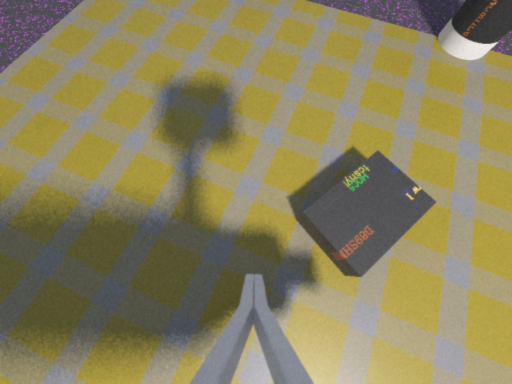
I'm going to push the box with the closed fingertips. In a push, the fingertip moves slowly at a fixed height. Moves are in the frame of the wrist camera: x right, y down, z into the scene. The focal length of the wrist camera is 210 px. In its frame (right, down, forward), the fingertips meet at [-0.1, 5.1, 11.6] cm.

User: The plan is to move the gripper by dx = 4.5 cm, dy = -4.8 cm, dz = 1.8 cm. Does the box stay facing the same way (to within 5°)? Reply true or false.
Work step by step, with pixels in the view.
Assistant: The push goes from [253, 283] to [324, 195].
In the view, it goes mostly up.
The center of mass is at [361, 211]. Projected to the push's height, it's at [365, 209].
The push's line passes left of the center of mass.
Pushing up, left of the center of mass, turns it clockwise.
Answer: false
